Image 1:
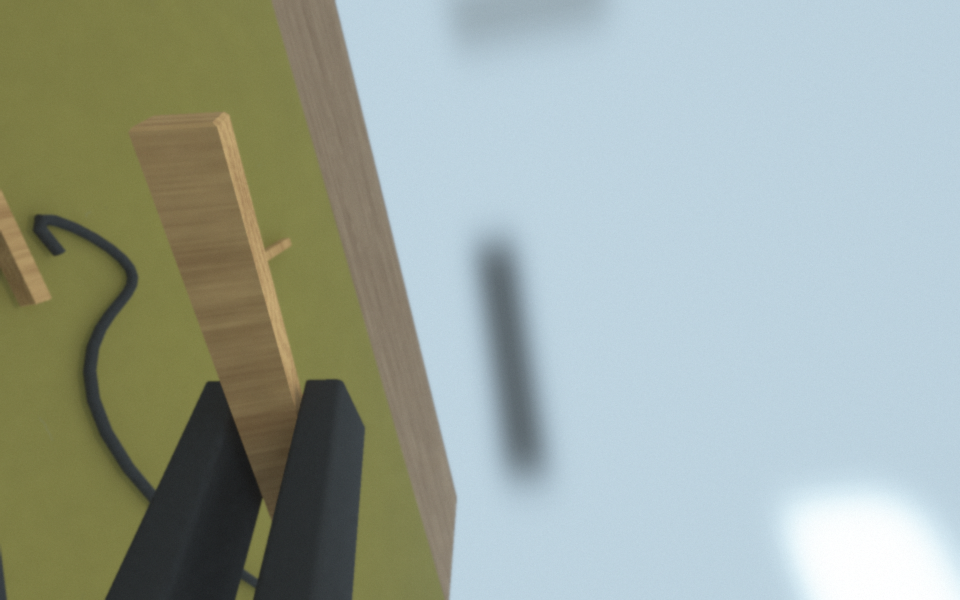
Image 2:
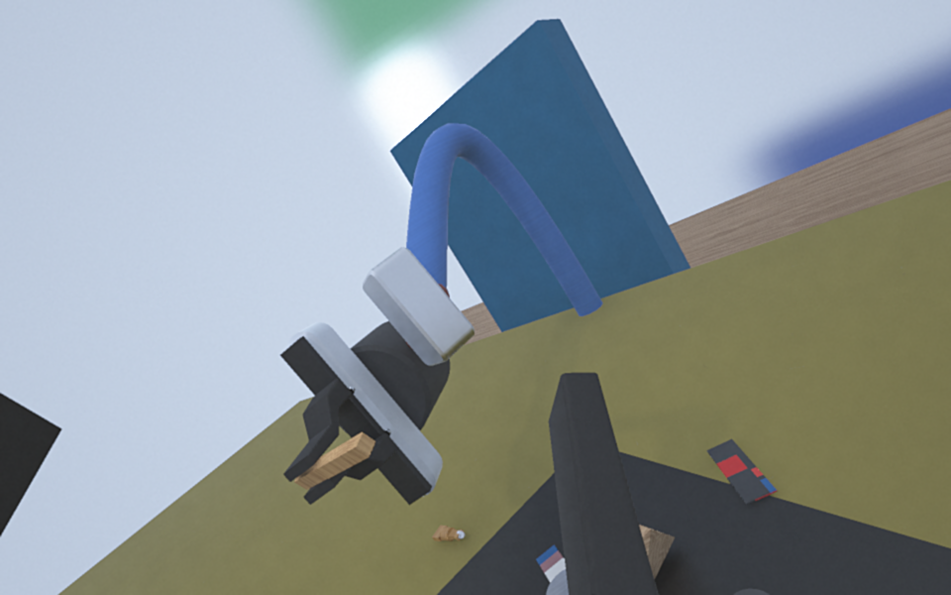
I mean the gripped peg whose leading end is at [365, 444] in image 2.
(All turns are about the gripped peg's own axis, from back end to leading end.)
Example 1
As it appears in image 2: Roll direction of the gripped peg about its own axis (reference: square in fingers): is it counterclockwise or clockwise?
Counterclockwise

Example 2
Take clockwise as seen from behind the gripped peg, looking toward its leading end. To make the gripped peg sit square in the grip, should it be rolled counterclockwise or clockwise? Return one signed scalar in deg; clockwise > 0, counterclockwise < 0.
-16
